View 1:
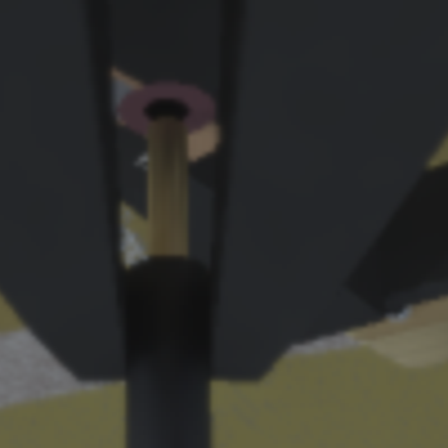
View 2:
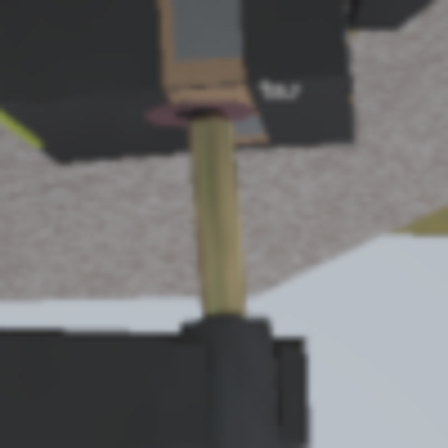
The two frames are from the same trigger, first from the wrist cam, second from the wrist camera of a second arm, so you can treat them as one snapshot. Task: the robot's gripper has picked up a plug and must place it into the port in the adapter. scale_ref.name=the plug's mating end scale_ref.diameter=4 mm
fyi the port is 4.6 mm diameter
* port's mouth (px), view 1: (166, 110)
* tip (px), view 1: (167, 124)
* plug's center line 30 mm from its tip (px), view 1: (168, 384)
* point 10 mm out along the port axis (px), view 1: (167, 189)
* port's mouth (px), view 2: (200, 113)
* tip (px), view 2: (209, 118)
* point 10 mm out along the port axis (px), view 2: (206, 223)
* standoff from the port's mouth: 0.8 mm
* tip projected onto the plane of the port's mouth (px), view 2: (209, 110)
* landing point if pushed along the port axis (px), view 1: (167, 118)

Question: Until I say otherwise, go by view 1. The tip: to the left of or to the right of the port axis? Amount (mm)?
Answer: 0.0 mm

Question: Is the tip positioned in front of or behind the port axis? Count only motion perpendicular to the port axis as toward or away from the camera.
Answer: behind

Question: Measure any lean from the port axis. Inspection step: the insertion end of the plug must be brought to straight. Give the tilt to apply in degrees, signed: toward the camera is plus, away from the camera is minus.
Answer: -2°

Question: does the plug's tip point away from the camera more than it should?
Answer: no

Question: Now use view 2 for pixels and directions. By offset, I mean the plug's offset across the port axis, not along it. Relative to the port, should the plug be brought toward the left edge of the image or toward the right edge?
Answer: It should be brought toward the left edge.

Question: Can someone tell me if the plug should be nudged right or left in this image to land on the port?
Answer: It should be nudged left.

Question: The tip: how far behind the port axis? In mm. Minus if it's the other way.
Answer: -1.1

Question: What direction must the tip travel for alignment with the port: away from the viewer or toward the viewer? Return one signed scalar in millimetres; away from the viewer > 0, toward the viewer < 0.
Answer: +1.1
